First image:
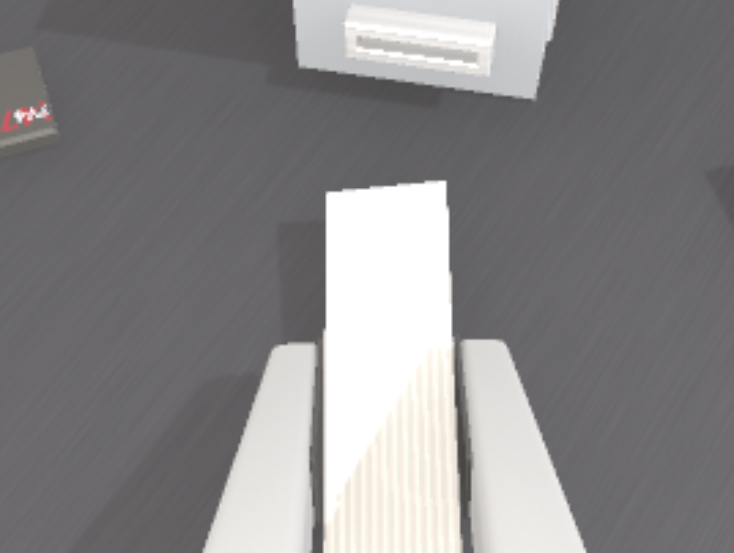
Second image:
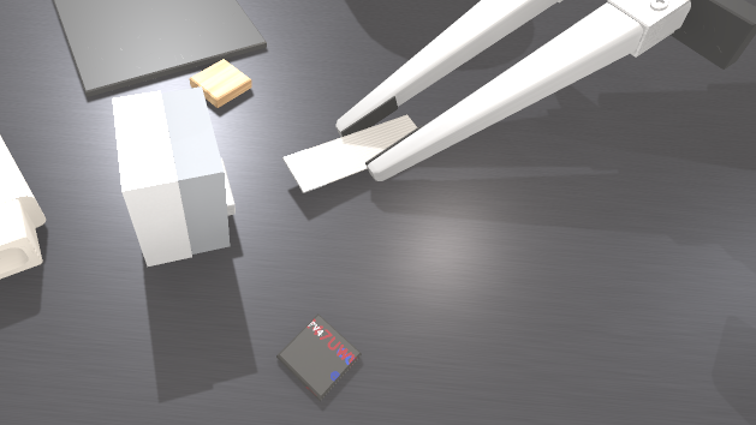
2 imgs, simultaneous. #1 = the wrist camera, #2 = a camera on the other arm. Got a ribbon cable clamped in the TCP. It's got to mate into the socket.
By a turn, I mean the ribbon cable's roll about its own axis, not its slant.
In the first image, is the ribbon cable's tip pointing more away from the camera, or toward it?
away

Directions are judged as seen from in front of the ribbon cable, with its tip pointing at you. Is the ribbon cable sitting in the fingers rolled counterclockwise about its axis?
no
